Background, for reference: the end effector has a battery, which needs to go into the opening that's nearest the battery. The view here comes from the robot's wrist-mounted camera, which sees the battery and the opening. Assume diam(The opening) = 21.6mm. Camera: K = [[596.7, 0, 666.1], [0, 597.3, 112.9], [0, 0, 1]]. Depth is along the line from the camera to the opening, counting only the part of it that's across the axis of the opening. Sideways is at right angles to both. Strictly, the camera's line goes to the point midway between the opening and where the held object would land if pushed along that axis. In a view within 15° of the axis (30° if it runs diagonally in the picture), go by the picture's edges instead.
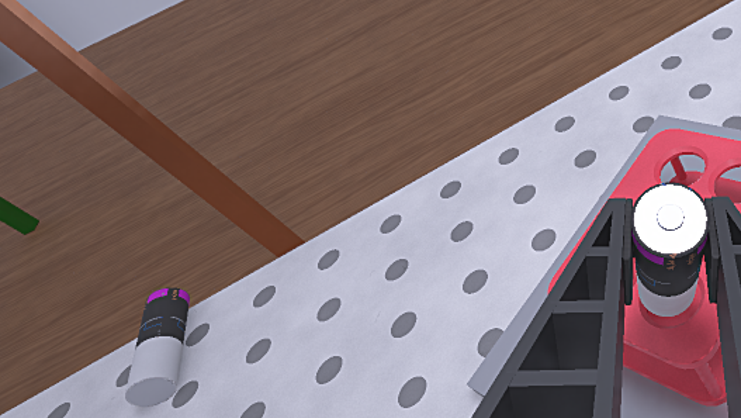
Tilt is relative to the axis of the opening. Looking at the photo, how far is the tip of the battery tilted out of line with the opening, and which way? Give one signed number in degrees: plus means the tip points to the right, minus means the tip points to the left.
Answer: -8°

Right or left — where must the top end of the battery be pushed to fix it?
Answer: It must be pushed to the left.

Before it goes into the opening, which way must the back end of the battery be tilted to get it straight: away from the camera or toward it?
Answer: The back end must be tilted 24° away from the camera.
